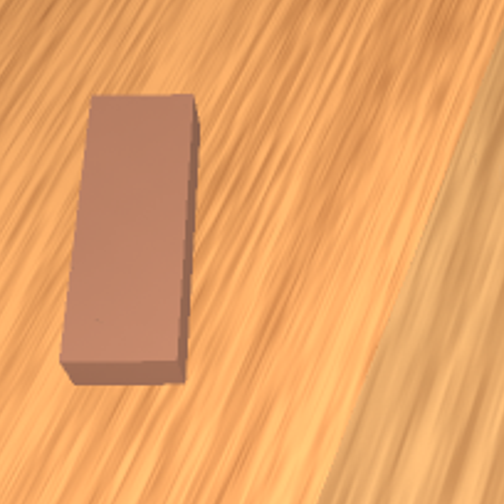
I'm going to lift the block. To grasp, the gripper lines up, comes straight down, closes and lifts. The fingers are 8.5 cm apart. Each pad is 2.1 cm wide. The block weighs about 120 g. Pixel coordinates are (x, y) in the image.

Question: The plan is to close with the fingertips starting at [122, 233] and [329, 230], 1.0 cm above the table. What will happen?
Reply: A finger hits the block on the way in.
